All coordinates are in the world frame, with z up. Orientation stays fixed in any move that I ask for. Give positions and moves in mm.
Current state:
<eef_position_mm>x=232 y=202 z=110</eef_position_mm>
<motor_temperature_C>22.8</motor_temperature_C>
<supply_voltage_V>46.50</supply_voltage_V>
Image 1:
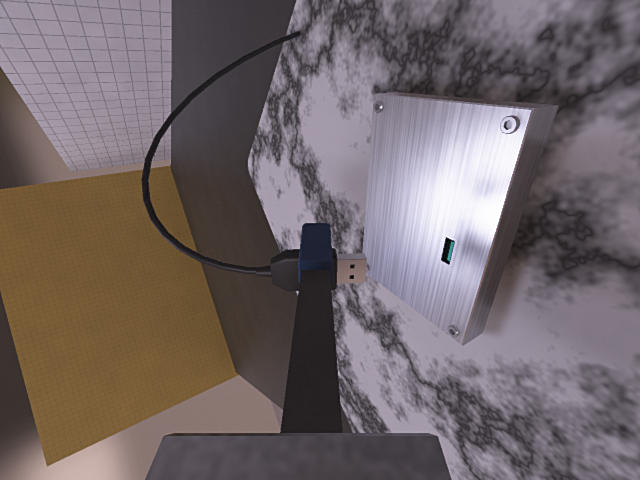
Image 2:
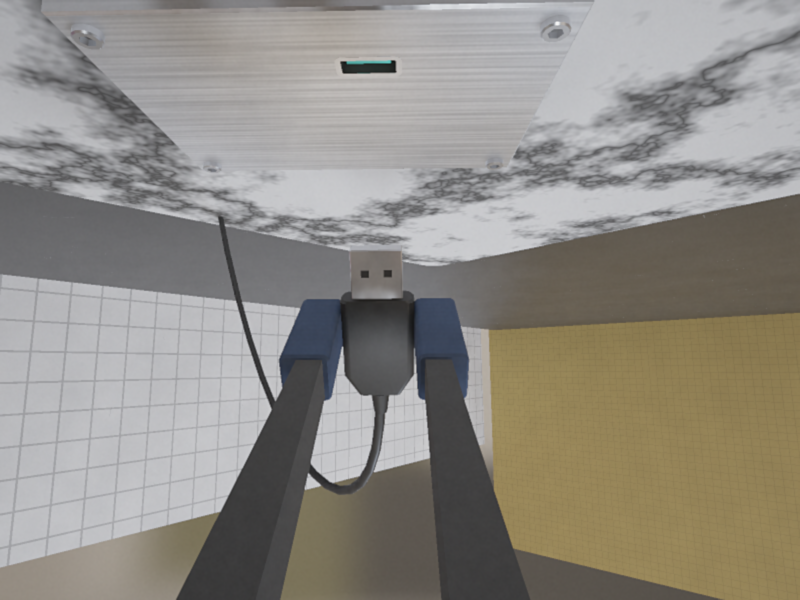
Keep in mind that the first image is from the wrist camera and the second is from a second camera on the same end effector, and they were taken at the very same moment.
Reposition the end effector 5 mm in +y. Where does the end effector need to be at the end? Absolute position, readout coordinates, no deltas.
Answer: x=232 y=207 z=110
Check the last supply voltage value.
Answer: 46.50 V
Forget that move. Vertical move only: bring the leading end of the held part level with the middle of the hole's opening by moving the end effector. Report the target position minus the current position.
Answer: x=0 y=0 z=-38
